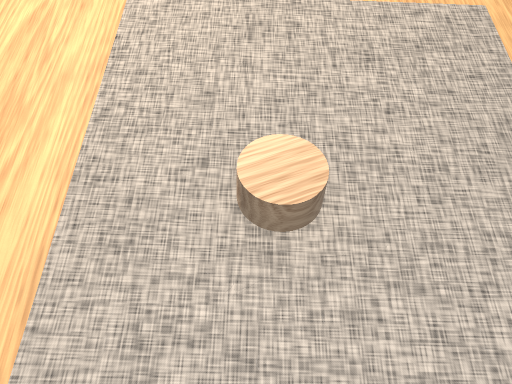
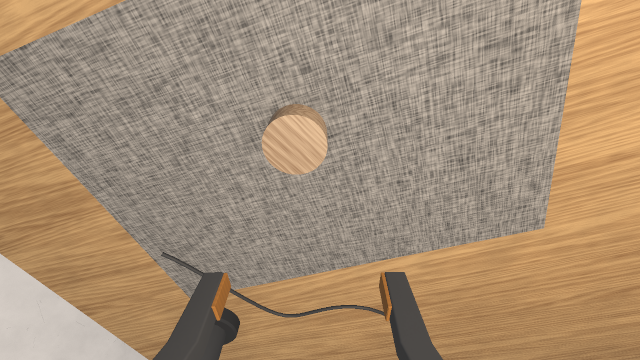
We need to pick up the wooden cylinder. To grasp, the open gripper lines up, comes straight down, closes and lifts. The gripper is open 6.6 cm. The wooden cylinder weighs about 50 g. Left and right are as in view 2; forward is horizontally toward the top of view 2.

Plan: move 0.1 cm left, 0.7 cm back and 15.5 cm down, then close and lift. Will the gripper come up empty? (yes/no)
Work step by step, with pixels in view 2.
Open fingertips: (278, 144) and (349, 143)
Their height above the table: 2.1 cm
Way in: a finger hits the wooden cylinder at (276, 152).
Answer: yes

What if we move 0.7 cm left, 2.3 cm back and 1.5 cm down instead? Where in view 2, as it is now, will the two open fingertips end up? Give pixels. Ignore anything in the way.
(232, 283) and (356, 283)

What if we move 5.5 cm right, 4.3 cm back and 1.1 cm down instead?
(346, 313) and (466, 313)

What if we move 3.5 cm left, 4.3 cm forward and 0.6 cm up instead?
(98, 212) and (292, 211)

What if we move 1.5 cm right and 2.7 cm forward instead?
(256, 234) and (428, 233)

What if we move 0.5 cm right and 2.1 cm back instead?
(246, 307) and (383, 307)

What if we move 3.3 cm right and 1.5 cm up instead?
(301, 313) and (471, 313)
